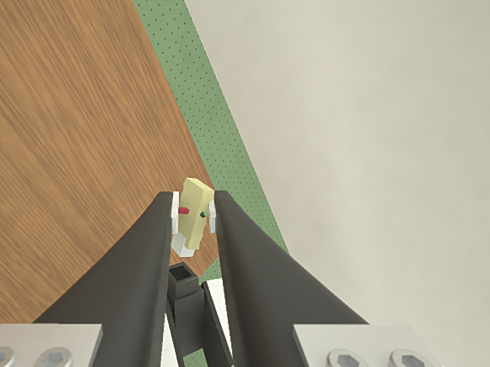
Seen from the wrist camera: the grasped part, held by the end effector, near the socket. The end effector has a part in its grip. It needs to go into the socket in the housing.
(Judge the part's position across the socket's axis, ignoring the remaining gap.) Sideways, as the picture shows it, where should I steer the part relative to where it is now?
Further left
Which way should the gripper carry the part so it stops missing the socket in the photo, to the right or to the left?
It should carry it to the left.
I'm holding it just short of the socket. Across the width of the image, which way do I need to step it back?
To the left.
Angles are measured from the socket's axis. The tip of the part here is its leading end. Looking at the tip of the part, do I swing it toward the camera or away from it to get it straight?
Away
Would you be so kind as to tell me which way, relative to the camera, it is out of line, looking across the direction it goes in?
Toward the camera
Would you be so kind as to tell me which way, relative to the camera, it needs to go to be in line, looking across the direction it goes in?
Away from the camera
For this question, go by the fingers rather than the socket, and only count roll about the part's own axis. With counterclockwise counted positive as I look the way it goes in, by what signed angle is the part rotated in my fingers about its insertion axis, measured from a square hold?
30°
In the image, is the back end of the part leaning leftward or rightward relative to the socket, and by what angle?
Rightward, 16°
